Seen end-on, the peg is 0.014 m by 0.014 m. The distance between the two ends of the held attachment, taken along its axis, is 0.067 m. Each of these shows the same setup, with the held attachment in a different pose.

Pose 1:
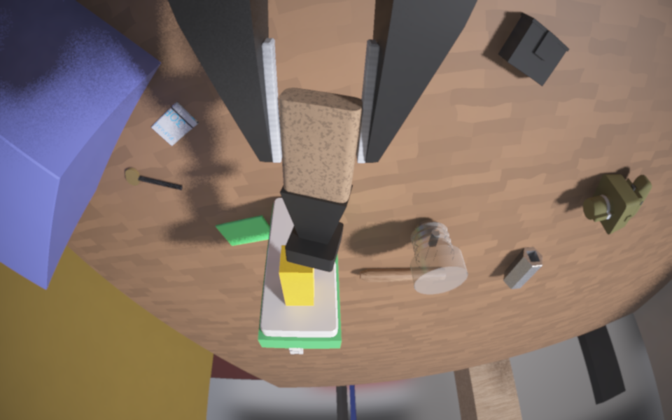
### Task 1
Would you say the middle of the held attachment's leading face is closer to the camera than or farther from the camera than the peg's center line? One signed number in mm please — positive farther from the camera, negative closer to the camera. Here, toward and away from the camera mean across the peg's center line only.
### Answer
0.6

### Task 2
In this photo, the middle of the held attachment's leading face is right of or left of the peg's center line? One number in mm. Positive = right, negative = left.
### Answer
7.9

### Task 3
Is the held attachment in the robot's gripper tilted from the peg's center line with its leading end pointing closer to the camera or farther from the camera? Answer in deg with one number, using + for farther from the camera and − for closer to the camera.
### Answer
0.2

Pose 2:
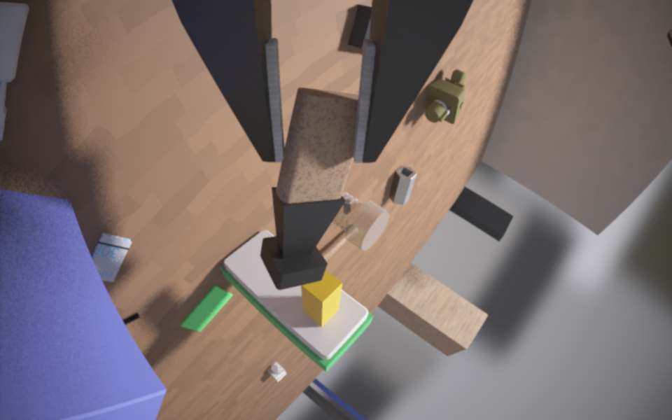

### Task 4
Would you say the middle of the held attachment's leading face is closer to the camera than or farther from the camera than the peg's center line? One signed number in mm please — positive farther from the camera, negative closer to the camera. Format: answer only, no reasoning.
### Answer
-7.8

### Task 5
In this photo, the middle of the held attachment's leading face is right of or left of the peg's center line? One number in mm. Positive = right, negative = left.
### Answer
-12.8

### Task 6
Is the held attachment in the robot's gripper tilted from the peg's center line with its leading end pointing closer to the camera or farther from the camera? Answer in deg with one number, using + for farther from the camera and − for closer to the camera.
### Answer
-12.9

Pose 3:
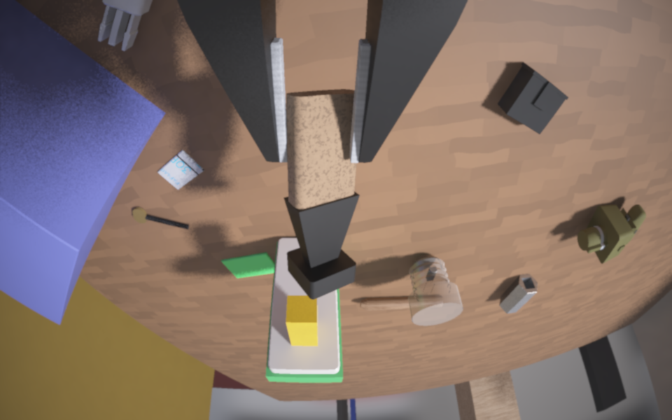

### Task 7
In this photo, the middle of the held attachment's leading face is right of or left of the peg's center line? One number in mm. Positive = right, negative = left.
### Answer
8.5

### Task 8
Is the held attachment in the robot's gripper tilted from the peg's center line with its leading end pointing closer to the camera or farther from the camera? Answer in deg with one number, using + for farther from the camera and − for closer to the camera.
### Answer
-15.6

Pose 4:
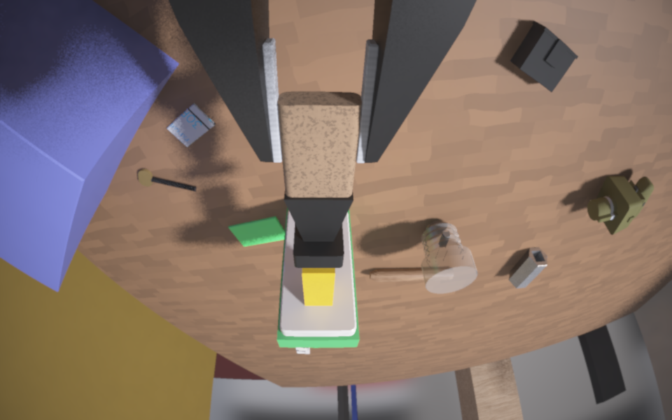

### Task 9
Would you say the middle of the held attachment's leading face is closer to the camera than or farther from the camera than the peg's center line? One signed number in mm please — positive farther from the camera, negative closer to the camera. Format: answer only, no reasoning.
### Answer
0.0

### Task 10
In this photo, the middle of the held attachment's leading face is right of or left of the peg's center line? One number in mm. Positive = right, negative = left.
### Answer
0.0

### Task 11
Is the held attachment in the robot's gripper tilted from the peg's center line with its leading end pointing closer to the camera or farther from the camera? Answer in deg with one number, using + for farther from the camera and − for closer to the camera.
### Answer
0.0
